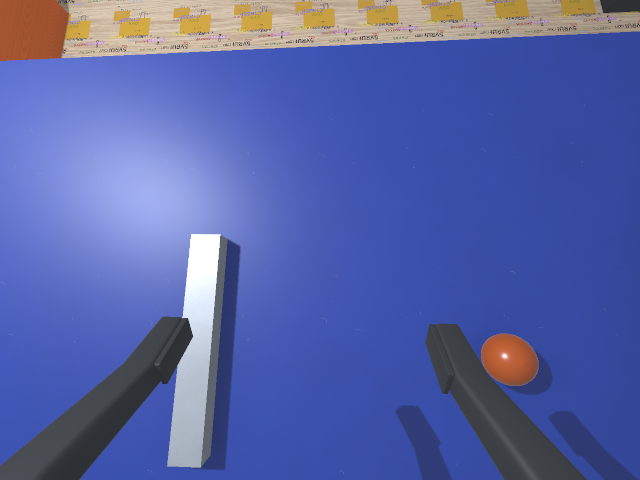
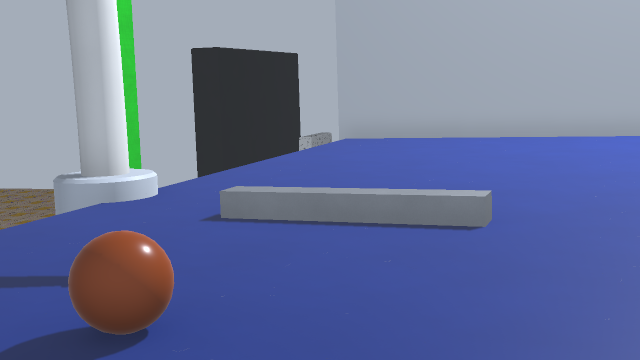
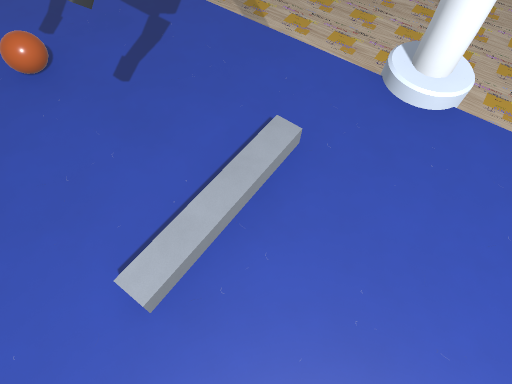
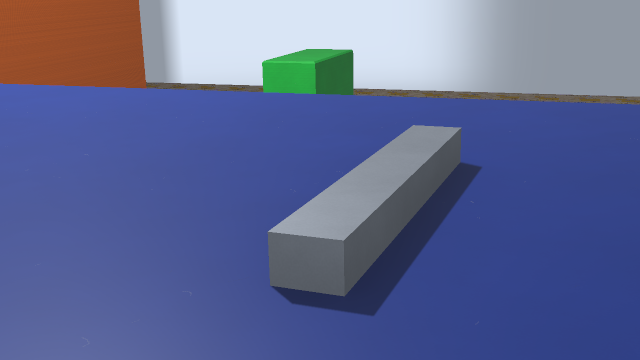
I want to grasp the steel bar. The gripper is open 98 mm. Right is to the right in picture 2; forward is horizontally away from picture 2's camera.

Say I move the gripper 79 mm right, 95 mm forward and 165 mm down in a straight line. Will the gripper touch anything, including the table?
Yes.
